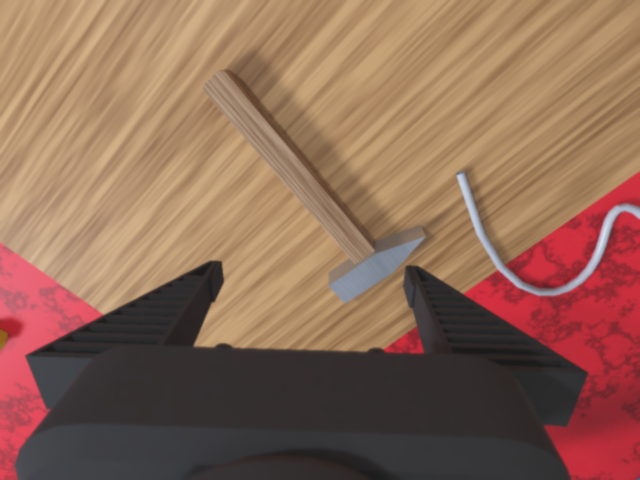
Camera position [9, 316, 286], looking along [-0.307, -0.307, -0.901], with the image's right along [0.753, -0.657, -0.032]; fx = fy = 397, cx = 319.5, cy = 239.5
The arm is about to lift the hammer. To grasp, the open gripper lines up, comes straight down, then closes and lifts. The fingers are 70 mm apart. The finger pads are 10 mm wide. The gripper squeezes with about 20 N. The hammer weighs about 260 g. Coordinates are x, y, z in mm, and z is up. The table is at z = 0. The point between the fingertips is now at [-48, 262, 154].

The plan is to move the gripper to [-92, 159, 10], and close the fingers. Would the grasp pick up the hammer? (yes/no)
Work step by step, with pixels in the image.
Open fingertips: [321, 295] and [406, 297]
Their height above the table: 10 mm
Way in: clear.
The fingers overlap it by 11 mm from their tips.
They only catch its edge, so the first finger pushes it aside.
Answer: no
